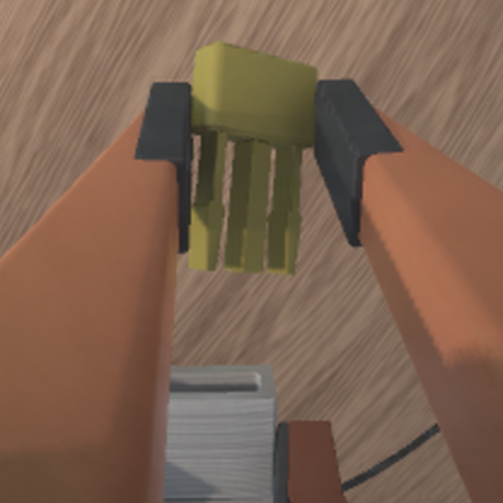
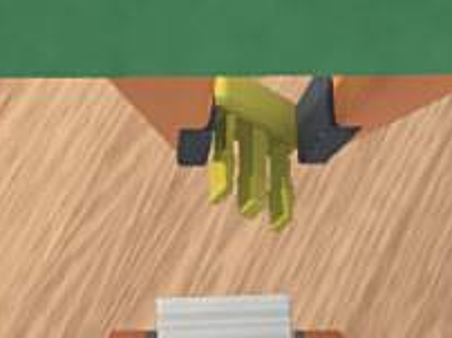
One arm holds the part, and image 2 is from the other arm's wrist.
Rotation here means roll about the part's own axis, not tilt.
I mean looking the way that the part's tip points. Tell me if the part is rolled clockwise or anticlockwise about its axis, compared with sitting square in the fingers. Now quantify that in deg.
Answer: 32 degrees anticlockwise

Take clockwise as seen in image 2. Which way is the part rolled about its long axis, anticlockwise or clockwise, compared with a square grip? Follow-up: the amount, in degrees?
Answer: 32 degrees clockwise

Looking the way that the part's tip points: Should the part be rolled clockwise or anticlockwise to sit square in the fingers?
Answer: clockwise

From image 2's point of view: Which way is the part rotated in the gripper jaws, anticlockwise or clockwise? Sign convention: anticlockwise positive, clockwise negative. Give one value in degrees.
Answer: -32
